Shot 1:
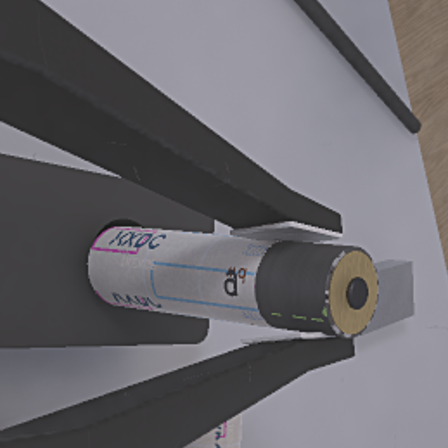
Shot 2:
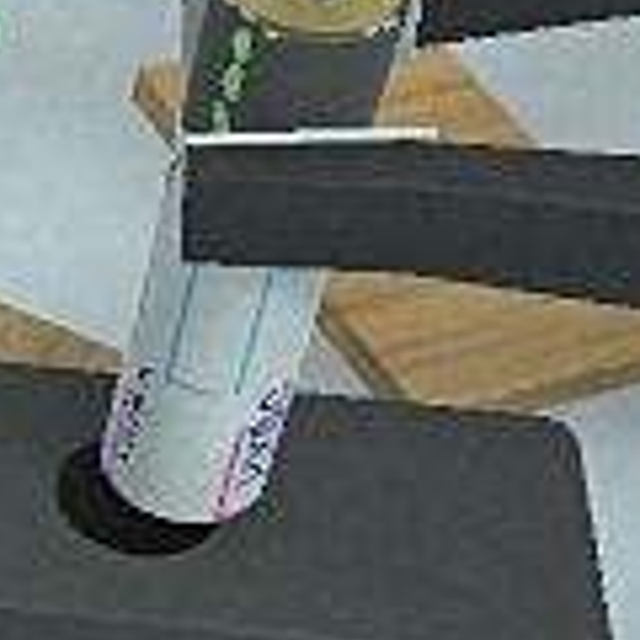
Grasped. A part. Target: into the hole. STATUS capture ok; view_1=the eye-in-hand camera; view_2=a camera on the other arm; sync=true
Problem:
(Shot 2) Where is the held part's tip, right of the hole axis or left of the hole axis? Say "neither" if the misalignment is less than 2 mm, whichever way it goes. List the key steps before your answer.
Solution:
Tip at [182, 466], hole at [138, 495]
Gap along the axis ≈ 3.6 mm
Pushed straight in, it lands at [176, 489]
Its miss has a component of 35.3 px right
Scale that way ≈ 8.97 px/mm
Offset = 35.3 / 8.97 = 3.9 mm
Answer: right
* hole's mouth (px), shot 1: [125, 259]
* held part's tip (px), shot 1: [120, 266]
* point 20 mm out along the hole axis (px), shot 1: [188, 264]
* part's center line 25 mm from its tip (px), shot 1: [202, 275]
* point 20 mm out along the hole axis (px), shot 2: [170, 368]
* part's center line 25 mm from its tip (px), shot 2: [227, 300]
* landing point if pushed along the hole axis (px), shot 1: [109, 265]
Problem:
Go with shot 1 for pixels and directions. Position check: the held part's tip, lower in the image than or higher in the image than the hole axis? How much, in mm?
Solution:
1.7 mm lower
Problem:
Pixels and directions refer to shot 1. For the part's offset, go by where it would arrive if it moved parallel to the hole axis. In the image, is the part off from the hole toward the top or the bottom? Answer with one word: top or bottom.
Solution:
bottom
